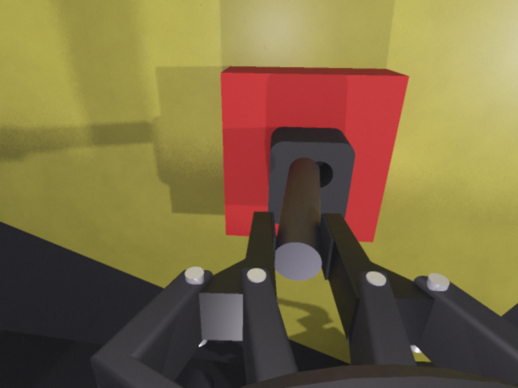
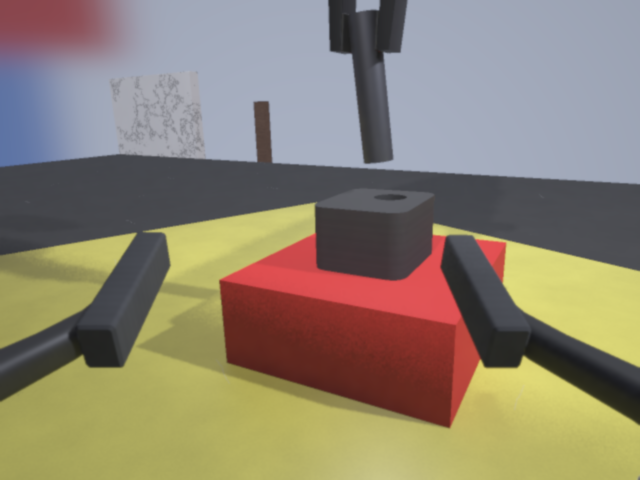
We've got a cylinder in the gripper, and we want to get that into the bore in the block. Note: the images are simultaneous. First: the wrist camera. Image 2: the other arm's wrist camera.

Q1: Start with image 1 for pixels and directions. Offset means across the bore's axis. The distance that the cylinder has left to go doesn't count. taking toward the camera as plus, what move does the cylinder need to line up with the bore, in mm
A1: -11.1 mm

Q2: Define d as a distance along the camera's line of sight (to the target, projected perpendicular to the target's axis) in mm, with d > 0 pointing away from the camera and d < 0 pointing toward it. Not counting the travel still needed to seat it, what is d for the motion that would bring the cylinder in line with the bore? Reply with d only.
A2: 11.1

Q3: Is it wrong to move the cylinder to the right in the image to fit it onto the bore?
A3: No

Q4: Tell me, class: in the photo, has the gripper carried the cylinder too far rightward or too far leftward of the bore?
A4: It has carried it too far leftward.

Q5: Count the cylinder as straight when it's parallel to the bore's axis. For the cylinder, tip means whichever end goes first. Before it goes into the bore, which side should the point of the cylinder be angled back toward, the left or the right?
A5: It should be angled back toward the left.
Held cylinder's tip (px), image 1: (304, 171)
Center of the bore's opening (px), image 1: (318, 175)
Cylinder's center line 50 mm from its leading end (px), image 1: (299, 226)
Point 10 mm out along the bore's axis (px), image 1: (320, 182)
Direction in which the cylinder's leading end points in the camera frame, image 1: [0.17, -0.47, 0.87]
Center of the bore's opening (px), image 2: (390, 197)
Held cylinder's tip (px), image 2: (378, 161)
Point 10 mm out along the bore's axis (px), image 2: (390, 177)
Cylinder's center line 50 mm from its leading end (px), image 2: (368, 58)
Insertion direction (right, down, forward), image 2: [0.03, 0.96, 0.28]
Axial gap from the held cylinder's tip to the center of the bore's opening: 16.5 mm
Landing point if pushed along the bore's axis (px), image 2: (378, 193)
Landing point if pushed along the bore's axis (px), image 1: (301, 160)
